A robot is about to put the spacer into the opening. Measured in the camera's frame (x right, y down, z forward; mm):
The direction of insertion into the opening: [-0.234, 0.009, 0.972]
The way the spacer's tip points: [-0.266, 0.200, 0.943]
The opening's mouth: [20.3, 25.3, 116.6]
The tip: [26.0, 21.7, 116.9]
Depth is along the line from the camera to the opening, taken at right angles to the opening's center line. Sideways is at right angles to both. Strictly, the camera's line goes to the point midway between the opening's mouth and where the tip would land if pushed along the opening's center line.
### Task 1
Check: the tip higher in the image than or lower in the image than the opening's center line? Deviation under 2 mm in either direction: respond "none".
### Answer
Higher

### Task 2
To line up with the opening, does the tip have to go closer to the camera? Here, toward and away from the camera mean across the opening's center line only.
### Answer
Yes

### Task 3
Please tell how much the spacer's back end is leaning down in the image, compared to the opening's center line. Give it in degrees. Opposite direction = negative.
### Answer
-11.0
